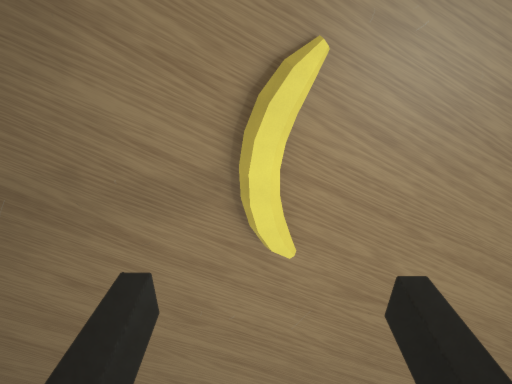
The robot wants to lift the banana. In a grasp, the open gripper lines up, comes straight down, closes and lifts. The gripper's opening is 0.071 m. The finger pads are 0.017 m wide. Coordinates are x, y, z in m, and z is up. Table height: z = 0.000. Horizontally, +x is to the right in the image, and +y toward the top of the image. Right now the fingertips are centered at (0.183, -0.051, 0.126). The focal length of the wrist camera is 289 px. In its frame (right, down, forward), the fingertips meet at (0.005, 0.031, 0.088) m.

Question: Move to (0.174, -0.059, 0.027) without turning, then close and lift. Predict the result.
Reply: The fingers miss it, and close on air.

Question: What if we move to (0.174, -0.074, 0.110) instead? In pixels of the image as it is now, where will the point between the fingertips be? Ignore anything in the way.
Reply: (246, 306)

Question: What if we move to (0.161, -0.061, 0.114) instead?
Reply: (208, 288)
